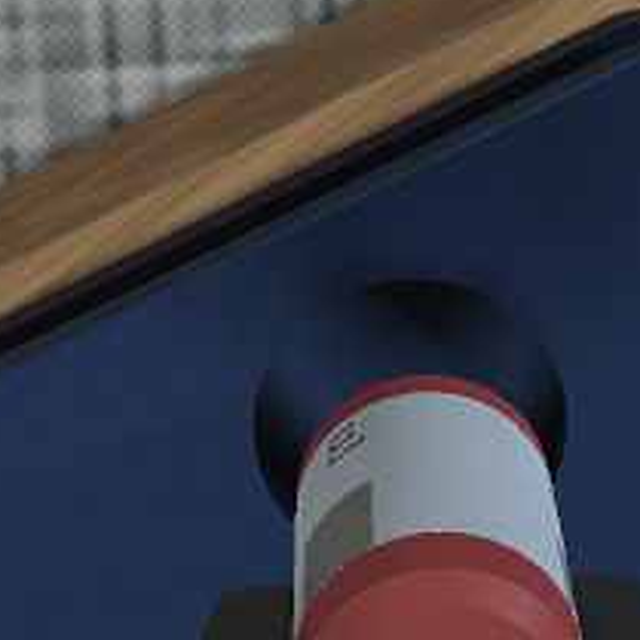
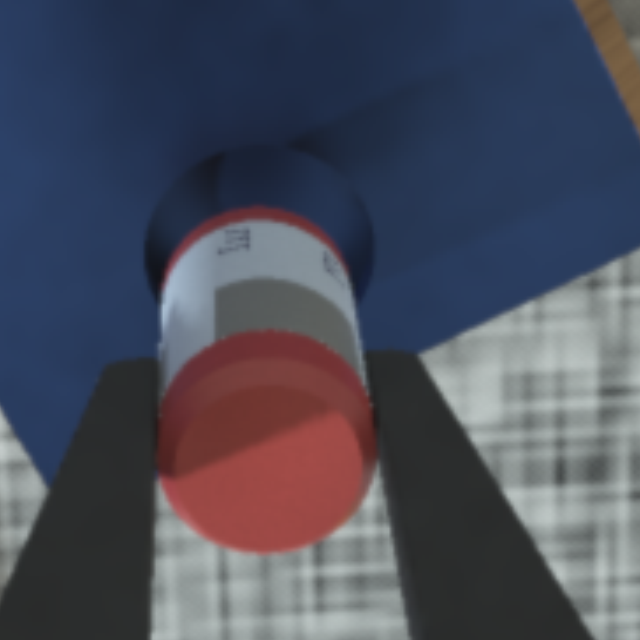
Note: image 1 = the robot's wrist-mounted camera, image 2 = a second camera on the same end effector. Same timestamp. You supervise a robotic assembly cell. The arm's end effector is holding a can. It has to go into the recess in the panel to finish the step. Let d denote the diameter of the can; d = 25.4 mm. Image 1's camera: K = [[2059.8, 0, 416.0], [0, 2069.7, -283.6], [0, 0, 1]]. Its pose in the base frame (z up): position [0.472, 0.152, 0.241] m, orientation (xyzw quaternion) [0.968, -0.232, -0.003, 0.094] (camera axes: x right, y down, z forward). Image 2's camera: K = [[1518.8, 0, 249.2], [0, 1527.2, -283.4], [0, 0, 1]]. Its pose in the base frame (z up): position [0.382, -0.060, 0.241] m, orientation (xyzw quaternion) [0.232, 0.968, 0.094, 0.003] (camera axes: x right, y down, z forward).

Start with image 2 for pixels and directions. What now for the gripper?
It's lined up and straight, so guide it straight in.

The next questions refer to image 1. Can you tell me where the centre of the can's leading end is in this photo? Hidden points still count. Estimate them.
[423, 482]

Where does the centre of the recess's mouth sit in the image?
[410, 426]

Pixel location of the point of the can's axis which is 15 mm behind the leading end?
[430, 567]

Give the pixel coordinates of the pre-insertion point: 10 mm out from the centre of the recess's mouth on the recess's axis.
[414, 478]

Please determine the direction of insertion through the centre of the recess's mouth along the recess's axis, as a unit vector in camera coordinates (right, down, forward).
[-0.04, -0.18, 0.98]

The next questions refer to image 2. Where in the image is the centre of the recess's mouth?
[259, 253]

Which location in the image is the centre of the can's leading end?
[256, 284]

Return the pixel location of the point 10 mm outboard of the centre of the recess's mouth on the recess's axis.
[263, 292]

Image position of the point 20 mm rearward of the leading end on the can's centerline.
[262, 375]

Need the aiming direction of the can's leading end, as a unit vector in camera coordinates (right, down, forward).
[-0.03, -0.20, 0.98]

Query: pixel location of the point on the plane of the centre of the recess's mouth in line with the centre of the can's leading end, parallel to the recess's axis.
[253, 248]

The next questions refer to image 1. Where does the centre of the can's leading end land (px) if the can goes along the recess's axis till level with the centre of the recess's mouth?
[419, 433]

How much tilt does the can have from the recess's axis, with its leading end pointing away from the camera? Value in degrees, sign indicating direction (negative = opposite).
+1

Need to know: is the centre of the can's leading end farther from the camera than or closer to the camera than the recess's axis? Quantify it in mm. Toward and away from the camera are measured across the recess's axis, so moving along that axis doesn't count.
1 mm farther

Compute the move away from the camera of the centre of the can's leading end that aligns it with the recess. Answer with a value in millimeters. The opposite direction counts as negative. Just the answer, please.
-1
